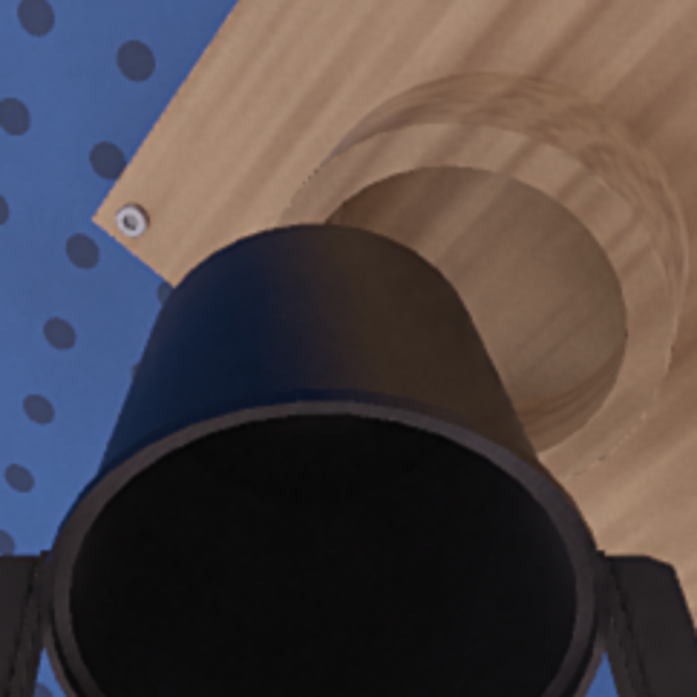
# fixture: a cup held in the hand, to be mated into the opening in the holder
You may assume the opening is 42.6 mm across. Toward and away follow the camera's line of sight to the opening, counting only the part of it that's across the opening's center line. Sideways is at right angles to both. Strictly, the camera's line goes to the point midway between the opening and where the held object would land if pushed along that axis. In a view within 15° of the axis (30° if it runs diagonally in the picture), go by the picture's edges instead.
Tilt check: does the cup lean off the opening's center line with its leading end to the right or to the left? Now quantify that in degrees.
left, 18 deg
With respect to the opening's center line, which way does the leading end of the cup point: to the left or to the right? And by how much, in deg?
left, 18 deg
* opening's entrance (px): (453, 324)
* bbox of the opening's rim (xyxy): [296, 166, 626, 464]
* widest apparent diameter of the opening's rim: 335 px
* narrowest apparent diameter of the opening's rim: 293 px
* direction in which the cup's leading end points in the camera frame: [0.08, -0.58, 0.81]
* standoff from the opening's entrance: 22 mm
